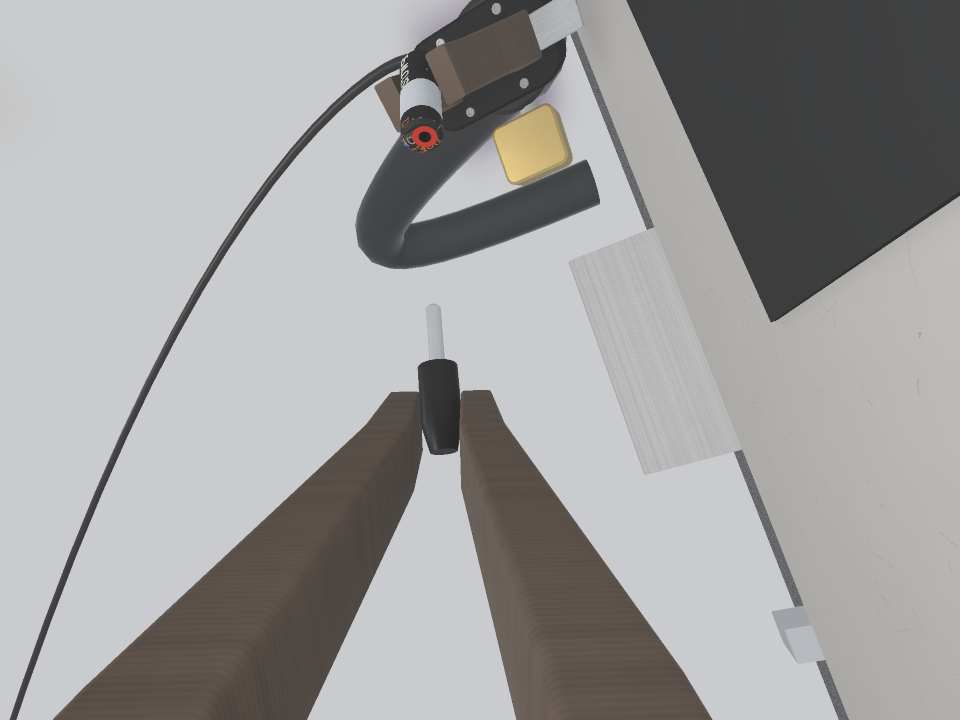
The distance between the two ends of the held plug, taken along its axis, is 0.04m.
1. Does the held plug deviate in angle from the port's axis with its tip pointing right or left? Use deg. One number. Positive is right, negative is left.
-2

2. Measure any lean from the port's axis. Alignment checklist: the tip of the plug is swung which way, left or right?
left

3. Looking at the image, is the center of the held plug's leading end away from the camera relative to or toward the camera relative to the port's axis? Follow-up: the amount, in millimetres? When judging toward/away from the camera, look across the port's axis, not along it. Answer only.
2.2 mm toward

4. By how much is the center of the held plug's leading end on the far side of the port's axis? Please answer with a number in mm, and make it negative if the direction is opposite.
-2.2
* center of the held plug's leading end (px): (433,306)
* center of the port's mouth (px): (424,136)
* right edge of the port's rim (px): (431,136)
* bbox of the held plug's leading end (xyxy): [428, 303, 438, 308]
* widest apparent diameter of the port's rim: 13 px
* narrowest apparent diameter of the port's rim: 11 px
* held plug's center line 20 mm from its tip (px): (438,374)
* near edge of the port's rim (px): (424,131)
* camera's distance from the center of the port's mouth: 17.2 cm
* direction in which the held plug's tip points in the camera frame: [-0.10, -0.91, 0.39]
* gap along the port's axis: 66.2 mm
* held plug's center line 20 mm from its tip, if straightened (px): (435,374)
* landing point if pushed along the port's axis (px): (425,131)
